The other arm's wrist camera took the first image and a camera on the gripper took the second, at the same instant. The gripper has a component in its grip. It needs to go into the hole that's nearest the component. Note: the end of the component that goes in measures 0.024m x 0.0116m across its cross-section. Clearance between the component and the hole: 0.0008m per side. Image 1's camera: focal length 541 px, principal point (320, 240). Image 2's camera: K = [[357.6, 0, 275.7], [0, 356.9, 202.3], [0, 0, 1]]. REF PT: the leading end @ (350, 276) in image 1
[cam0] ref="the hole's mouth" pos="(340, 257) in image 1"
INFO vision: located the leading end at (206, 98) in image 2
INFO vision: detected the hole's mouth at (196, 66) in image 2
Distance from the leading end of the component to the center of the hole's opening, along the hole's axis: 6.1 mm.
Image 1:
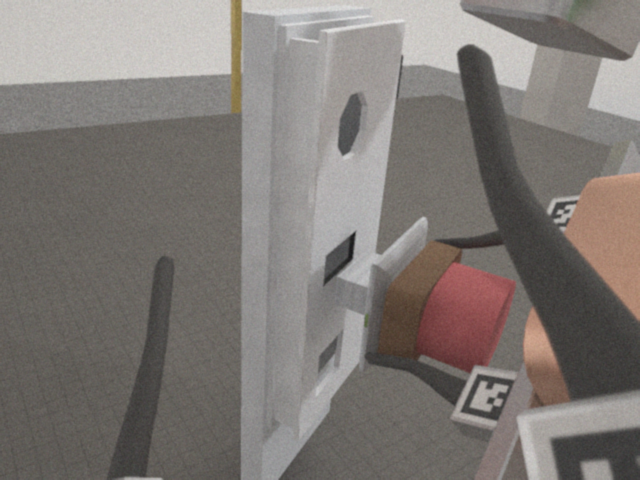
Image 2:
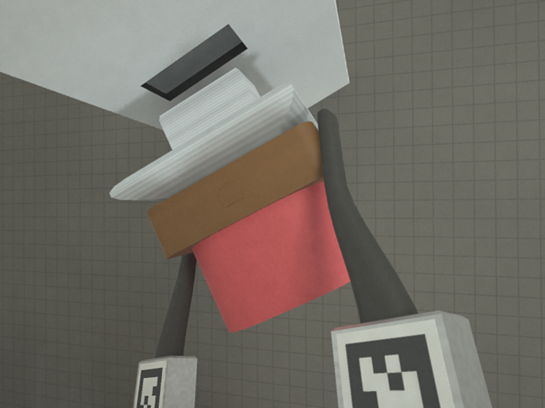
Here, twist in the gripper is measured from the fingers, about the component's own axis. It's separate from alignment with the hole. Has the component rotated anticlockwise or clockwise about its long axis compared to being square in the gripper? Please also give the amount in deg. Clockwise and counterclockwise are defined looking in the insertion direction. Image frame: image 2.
clockwise, 27.0°
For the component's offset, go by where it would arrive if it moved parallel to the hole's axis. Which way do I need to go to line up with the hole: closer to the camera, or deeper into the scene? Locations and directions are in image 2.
Closer to the camera.
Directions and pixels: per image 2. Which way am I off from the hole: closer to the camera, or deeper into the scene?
Deeper into the scene.
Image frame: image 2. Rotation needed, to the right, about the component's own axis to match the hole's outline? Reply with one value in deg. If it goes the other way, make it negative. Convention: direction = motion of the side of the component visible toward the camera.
0.0
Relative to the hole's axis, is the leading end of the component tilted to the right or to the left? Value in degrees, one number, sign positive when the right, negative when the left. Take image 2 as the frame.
1.4
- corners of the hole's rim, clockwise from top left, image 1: (325, 255), (356, 229), (353, 259), (323, 287)
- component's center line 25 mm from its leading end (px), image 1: (413, 298)
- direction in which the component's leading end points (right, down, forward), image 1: [-0.86, -0.28, 0.42]
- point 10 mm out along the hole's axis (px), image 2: (213, 100)
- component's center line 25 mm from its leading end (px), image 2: (247, 184)
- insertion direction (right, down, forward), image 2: [-0.45, -0.88, 0.12]
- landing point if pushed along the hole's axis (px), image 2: (196, 79)
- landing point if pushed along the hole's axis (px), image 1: (336, 271)
